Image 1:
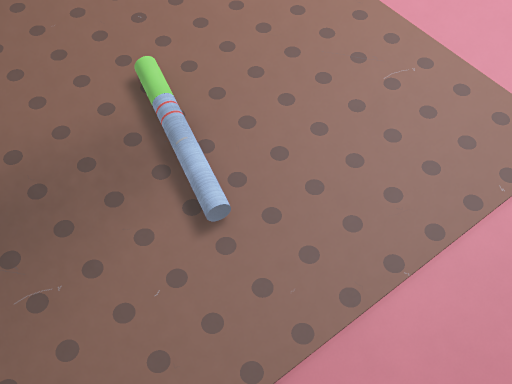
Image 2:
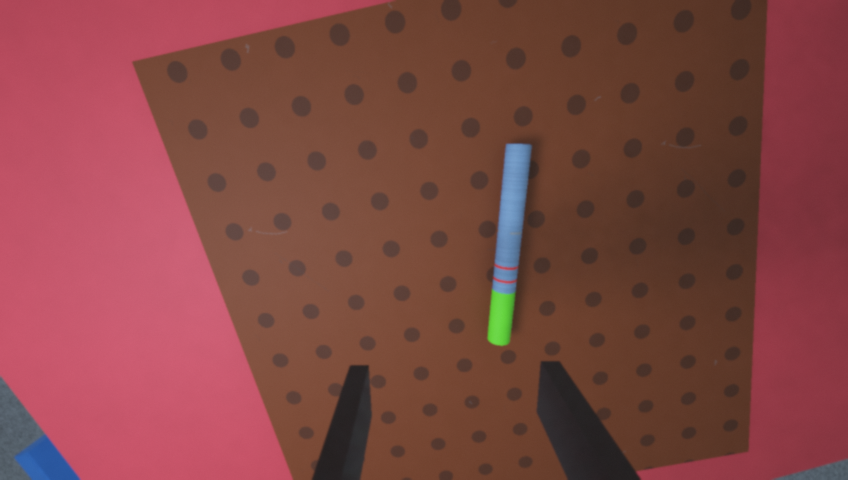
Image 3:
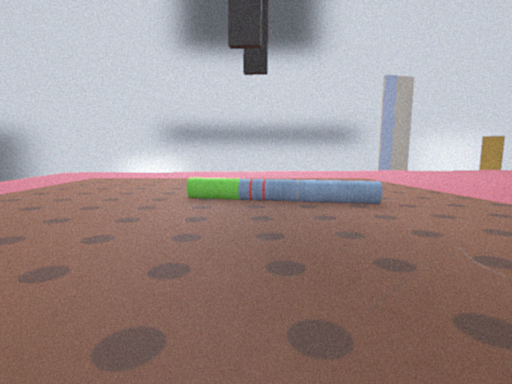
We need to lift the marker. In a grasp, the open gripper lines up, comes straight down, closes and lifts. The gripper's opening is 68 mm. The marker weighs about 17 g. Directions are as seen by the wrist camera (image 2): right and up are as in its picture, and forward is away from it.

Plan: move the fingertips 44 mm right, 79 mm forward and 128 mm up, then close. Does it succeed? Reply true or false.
true
